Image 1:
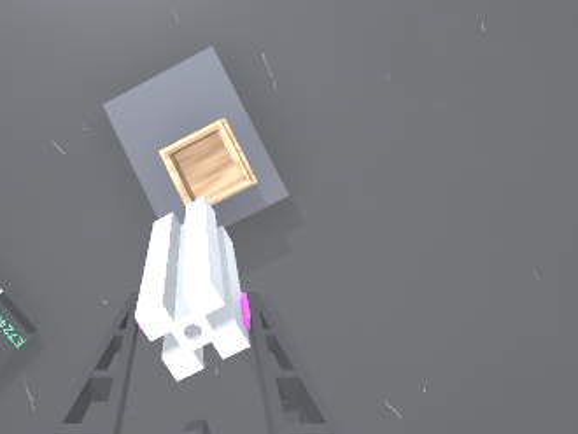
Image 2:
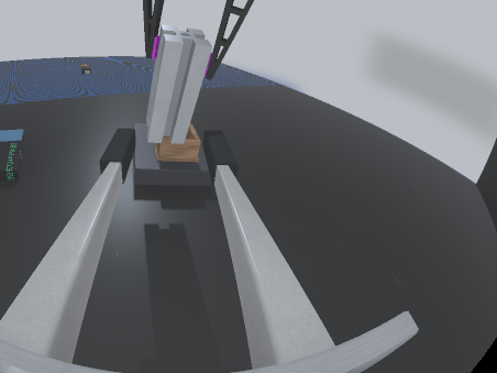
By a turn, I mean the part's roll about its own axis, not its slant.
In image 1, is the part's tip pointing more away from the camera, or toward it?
away

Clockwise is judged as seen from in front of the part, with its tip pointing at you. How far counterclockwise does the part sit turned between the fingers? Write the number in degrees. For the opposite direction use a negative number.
-29.1
